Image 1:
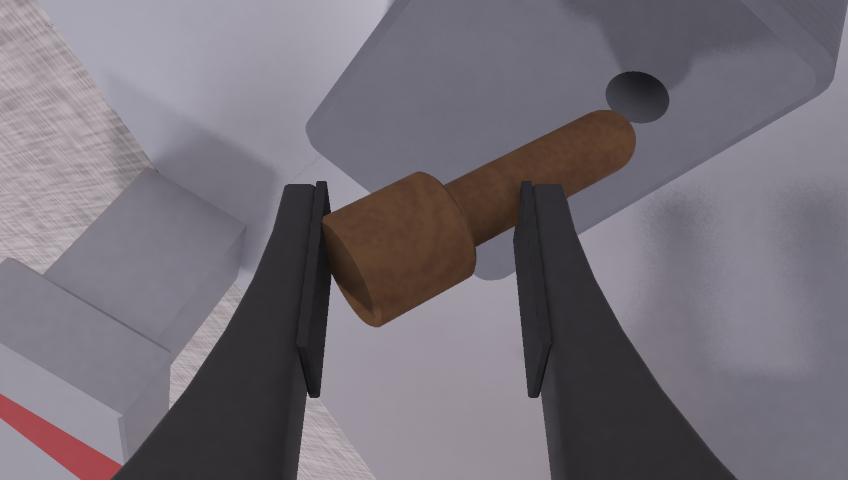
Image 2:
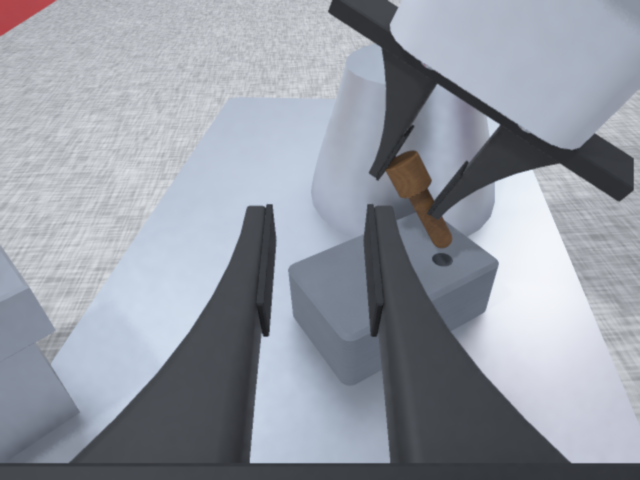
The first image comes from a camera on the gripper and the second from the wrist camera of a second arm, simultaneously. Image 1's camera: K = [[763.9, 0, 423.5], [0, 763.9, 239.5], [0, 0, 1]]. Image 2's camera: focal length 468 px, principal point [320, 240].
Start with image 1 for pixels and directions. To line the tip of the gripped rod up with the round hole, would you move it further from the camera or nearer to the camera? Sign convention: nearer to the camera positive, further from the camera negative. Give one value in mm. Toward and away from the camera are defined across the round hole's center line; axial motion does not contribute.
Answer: -0.4
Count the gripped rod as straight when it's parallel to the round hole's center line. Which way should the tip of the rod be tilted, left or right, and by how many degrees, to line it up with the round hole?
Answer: Left, 32 degrees
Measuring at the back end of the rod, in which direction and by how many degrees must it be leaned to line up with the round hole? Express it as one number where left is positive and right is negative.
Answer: -32°
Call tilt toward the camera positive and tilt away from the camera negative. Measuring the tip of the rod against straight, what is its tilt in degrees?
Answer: +5°
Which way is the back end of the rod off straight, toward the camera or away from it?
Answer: Away from the camera, by 5°.
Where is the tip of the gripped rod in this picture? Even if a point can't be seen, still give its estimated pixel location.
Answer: [626, 130]
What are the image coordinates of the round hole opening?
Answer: [636, 97]
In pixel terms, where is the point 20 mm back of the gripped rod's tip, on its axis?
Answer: [503, 193]
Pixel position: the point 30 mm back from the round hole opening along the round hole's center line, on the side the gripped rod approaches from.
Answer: [568, 255]
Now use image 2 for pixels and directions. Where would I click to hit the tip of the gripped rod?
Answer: [446, 246]
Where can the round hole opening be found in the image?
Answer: [442, 259]
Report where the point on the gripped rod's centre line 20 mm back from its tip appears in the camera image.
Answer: [425, 206]
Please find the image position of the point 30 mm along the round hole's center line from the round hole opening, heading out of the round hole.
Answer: [452, 201]
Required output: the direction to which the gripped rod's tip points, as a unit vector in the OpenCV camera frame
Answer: [0.51, 0.79, 0.35]
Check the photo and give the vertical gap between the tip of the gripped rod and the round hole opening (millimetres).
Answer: 7.3
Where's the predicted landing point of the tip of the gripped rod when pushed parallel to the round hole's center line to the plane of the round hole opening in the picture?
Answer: [443, 259]
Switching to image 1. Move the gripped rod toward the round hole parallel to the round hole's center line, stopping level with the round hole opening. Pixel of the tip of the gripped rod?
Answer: [640, 96]
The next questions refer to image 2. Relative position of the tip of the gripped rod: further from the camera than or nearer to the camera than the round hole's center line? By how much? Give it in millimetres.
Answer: 0.3 mm further
